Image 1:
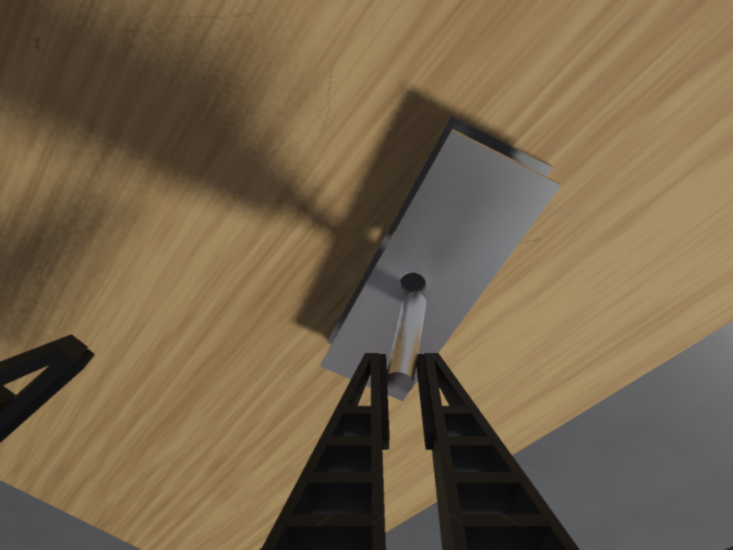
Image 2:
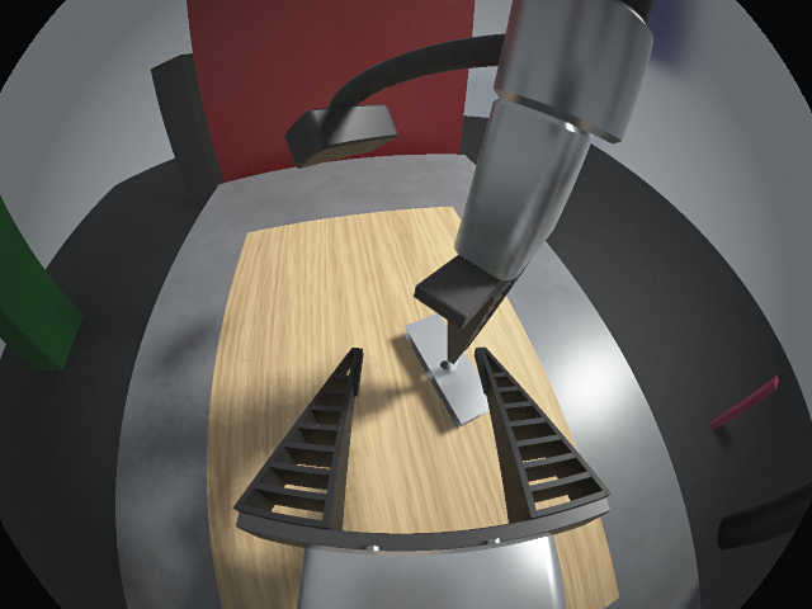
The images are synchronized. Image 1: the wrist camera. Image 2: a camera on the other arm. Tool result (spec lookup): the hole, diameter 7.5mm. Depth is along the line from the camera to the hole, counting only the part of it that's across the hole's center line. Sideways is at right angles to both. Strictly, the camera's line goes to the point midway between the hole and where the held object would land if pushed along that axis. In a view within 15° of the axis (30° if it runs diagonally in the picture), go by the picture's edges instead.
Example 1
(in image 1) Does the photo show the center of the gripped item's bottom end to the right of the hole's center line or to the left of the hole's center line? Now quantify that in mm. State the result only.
1.1 mm right
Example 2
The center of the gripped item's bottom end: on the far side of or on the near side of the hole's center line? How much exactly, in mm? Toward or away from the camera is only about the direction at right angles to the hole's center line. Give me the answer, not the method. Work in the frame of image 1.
5.1 mm to the far side
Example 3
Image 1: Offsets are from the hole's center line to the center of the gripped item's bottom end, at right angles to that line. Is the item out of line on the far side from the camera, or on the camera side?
On the far side from the camera, 5.1 mm.
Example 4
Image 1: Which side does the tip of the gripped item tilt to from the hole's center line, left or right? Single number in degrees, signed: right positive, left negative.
3.5
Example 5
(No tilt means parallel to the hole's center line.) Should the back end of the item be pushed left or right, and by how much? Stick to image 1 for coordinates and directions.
Right, 3.5°
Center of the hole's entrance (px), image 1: [412, 283]
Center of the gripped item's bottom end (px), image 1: [414, 301]
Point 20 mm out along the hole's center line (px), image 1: [408, 324]
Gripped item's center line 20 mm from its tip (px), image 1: [406, 344]
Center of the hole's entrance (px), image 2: [445, 364]
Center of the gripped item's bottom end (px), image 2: [451, 366]
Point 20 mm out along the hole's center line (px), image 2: [449, 351]
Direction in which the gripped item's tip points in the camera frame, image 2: [0.02, 0.59, 0.80]
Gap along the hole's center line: 2.0 mm
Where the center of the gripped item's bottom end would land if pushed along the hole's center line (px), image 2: [451, 367]
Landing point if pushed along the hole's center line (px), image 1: [414, 298]
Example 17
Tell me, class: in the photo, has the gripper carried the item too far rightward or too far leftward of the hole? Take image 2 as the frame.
It has carried it too far rightward.
